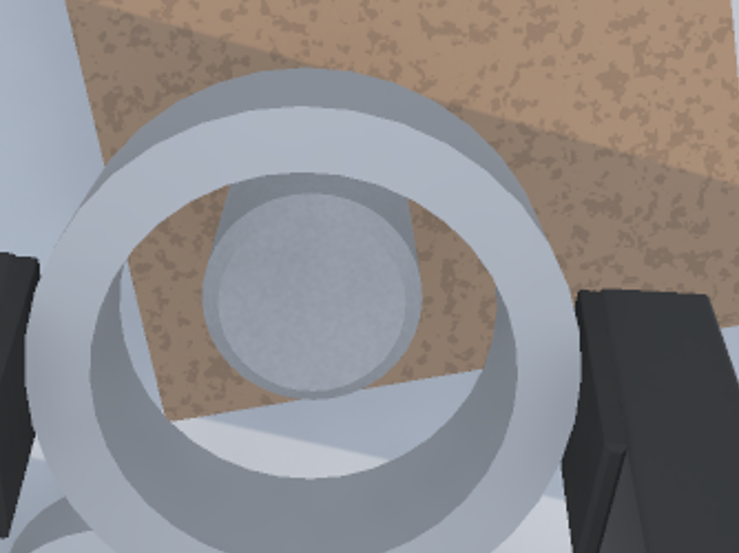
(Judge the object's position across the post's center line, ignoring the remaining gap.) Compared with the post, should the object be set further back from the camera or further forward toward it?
Further back

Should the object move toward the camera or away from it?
away

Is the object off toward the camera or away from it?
toward
